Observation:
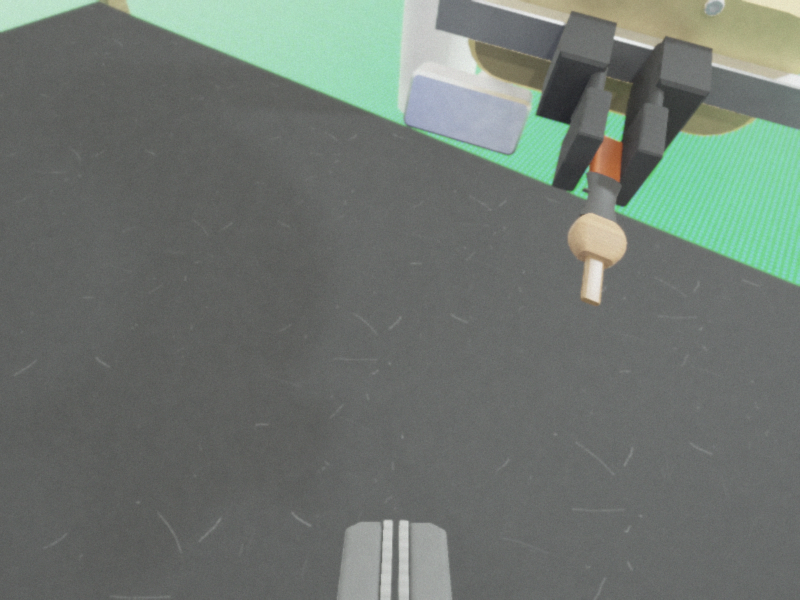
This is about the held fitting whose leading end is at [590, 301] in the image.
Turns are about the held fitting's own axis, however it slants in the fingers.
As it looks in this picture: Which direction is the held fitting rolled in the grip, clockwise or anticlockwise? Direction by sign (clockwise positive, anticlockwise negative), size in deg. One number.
8
